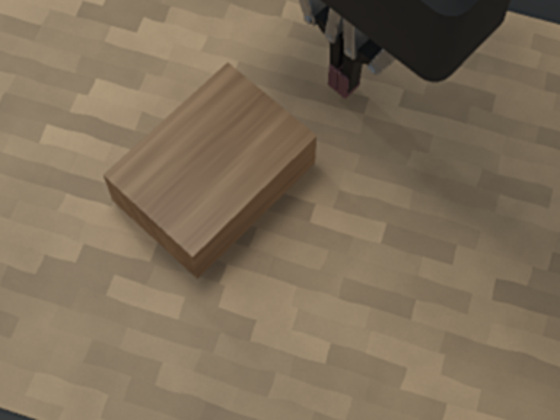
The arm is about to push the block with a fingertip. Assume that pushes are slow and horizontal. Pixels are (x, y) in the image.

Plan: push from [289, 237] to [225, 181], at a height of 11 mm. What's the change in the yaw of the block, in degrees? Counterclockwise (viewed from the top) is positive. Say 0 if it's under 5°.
0
